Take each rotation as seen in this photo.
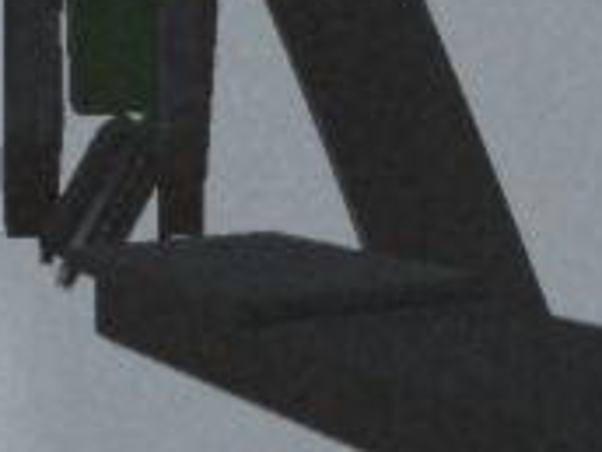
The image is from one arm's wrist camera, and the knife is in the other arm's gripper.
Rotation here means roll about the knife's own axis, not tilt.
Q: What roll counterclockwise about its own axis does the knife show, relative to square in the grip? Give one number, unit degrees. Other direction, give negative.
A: -29
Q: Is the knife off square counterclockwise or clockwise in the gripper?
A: clockwise
